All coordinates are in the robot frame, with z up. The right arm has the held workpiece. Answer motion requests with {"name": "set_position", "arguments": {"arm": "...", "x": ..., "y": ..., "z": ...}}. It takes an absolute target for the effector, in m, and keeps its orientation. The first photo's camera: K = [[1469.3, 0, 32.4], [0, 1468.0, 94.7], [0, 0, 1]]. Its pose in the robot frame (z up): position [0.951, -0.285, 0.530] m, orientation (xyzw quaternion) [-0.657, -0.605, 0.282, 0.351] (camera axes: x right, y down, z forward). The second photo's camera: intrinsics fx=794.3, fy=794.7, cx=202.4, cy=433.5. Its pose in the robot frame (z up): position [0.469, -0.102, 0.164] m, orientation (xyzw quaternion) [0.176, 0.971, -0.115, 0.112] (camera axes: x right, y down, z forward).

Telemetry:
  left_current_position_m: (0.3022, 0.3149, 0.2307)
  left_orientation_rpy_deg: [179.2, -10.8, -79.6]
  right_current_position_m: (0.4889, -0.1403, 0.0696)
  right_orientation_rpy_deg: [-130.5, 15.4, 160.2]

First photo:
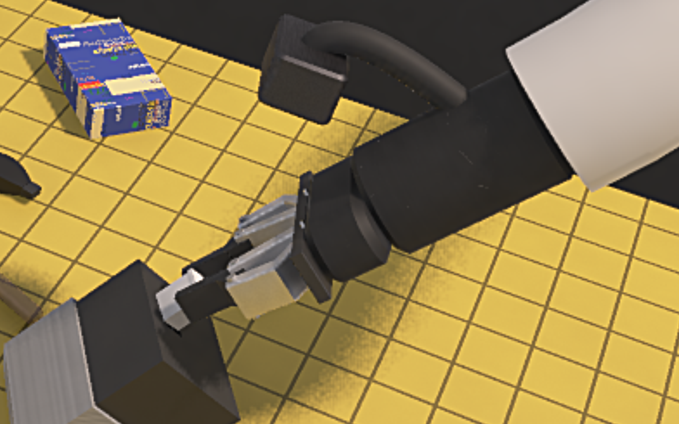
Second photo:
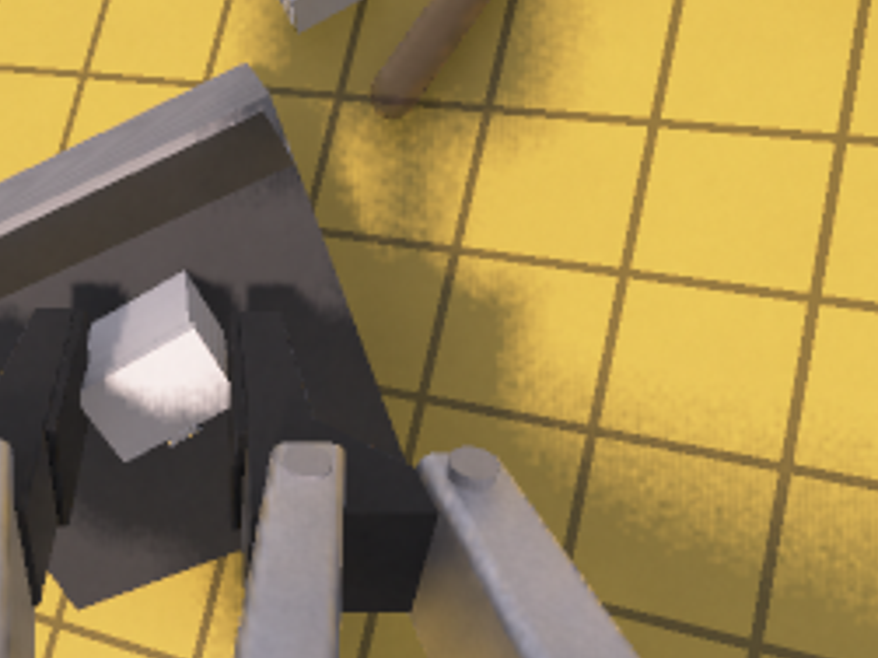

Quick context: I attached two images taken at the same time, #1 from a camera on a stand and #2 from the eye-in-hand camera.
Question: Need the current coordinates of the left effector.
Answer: (0.3022, 0.3149, 0.2307)
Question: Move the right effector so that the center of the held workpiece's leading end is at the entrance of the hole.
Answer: {"name": "set_position", "arguments": {"arm": "right", "x": 0.4901, "y": -0.1382, "z": 0.0673}}
